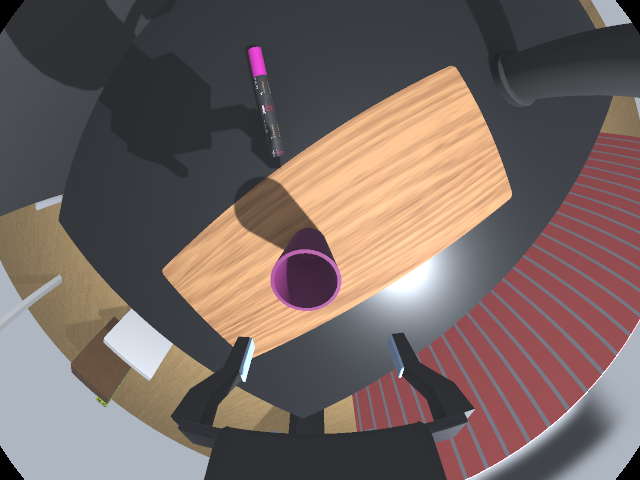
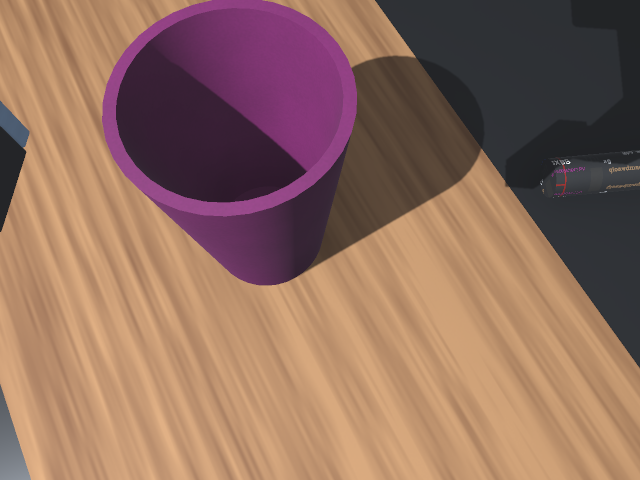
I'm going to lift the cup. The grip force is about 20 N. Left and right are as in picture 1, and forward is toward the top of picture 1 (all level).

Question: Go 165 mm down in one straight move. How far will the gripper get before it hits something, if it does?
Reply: About 77 mm
